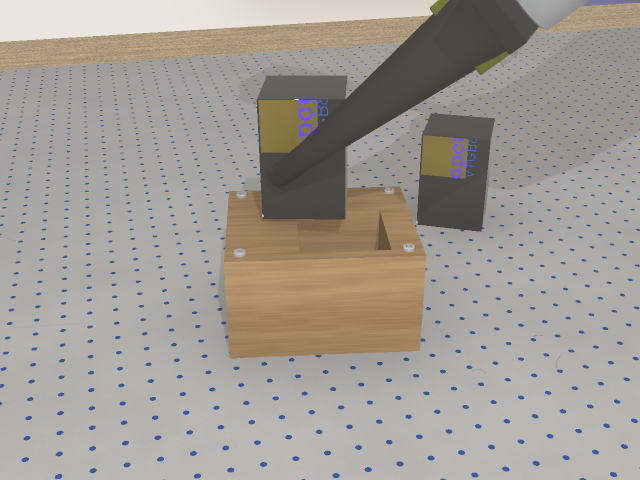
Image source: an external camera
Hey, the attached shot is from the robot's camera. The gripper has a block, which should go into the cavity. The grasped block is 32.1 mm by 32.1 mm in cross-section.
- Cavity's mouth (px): (341, 230)
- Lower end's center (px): (306, 202)
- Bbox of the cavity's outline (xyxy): [295, 210, 391, 252]
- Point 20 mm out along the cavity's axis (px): (342, 182)
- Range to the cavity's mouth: 31.9 cm
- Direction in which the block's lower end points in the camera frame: [0.02, 0.90, 0.44]
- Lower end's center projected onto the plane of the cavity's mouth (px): (306, 208)

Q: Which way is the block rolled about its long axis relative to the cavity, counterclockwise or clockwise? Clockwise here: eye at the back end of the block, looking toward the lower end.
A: Clockwise

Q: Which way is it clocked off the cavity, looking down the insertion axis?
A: Clockwise

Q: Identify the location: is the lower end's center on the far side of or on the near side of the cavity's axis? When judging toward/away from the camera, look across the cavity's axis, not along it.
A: Far side

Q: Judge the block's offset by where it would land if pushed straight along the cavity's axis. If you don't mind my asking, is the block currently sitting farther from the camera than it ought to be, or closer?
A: farther

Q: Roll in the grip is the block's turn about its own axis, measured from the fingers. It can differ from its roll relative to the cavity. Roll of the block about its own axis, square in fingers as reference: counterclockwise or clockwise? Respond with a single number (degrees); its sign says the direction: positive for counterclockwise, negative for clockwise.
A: +20.1

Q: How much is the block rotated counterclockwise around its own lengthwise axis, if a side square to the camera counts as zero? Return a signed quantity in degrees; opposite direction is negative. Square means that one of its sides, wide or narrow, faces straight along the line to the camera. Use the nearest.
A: -4.5
